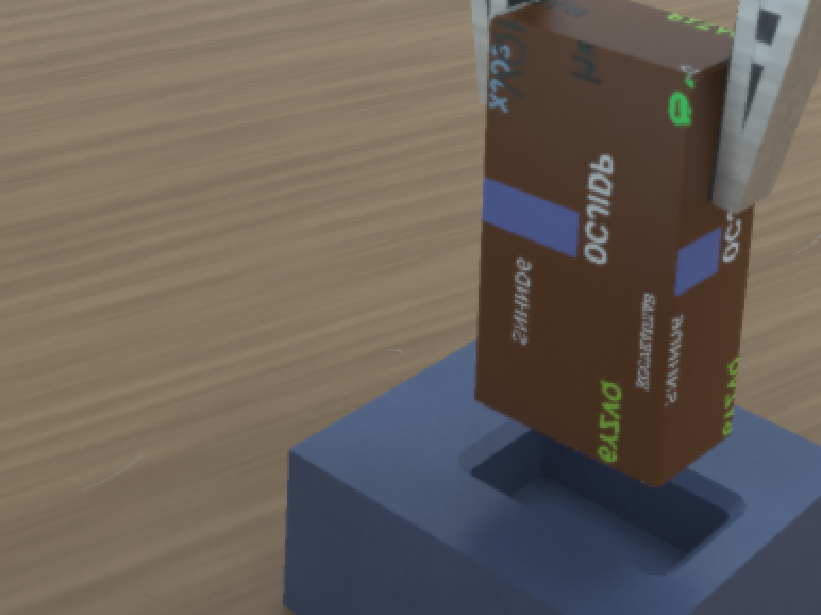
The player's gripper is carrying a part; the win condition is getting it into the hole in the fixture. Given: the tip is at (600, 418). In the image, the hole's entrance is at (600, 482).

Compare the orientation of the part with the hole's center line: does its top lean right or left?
left
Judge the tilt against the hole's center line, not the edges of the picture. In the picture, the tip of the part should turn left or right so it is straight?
left
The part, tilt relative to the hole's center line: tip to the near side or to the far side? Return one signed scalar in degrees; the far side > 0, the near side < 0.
-1.9
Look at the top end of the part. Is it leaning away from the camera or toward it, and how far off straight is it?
Away from the camera, 1.9 degrees
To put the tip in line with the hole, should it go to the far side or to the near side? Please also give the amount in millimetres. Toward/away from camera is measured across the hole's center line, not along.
far side, 2.3 mm
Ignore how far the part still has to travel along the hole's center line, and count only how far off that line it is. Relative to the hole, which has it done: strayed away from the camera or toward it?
toward
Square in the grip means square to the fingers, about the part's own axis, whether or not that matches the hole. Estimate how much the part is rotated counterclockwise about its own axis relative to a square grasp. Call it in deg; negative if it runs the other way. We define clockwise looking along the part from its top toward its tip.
0.0
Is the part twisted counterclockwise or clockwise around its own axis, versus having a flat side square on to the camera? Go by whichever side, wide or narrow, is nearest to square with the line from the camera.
clockwise
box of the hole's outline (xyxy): [466, 406, 736, 568]
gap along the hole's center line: 11.7 mm
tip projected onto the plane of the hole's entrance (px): (591, 490)
